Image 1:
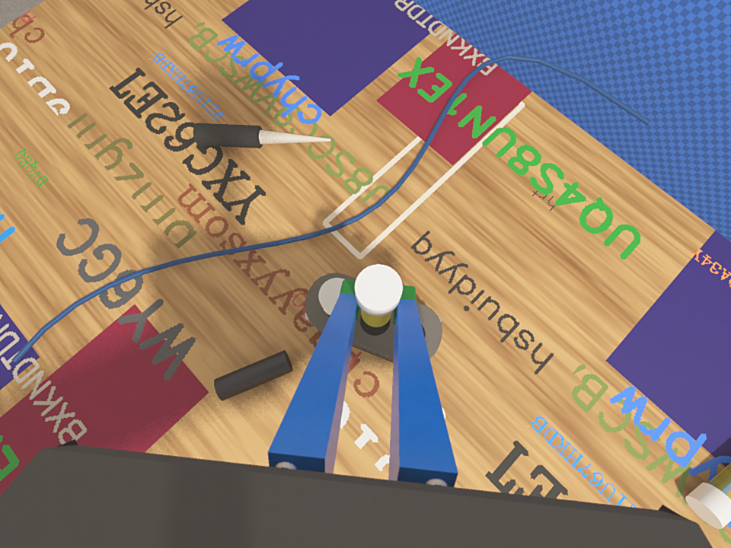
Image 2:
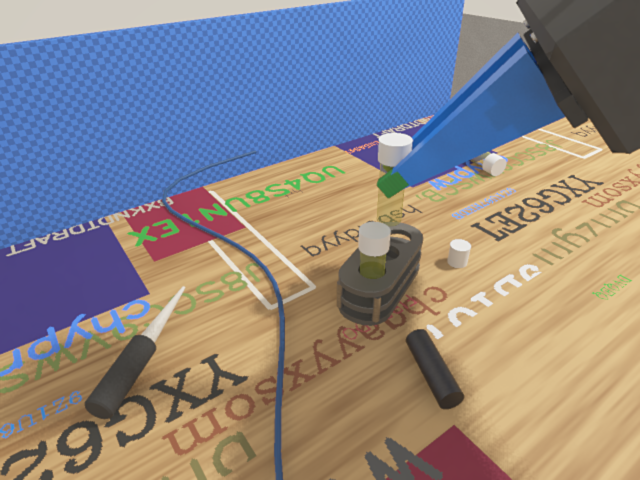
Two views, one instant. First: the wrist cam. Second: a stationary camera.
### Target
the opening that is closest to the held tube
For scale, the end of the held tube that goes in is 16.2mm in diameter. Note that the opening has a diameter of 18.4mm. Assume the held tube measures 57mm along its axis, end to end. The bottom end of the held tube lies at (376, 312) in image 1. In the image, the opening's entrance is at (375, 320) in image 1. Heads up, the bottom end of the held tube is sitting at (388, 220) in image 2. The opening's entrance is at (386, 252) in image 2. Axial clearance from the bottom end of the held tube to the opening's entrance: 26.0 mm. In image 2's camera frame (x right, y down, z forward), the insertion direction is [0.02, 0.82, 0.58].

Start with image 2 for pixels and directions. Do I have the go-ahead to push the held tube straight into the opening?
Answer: Yes. It's lined up and straight, so push it straight in.
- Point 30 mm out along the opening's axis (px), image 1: (375, 311)
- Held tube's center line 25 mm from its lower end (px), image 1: (377, 303)
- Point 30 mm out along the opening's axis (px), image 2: (389, 215)
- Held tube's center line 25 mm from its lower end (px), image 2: (391, 187)
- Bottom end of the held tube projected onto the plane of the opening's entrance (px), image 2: (386, 252)
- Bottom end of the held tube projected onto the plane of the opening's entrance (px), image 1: (375, 320)
